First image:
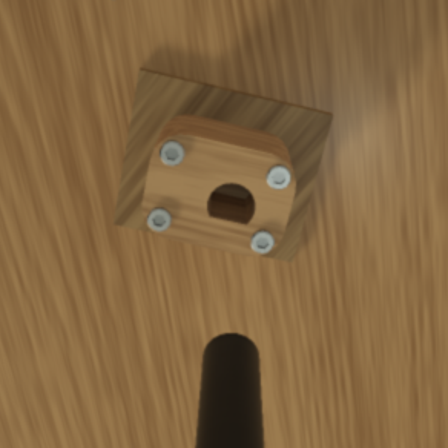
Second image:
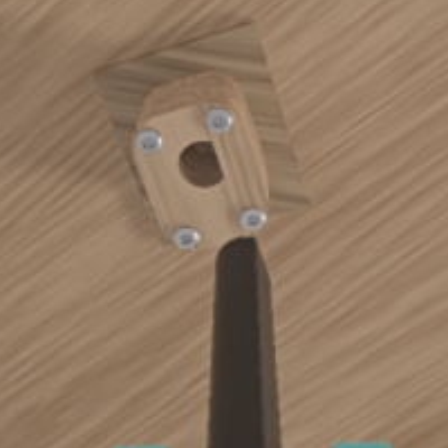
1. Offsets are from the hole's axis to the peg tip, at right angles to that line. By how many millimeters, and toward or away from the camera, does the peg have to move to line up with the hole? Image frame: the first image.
12.5 mm toward the camera.
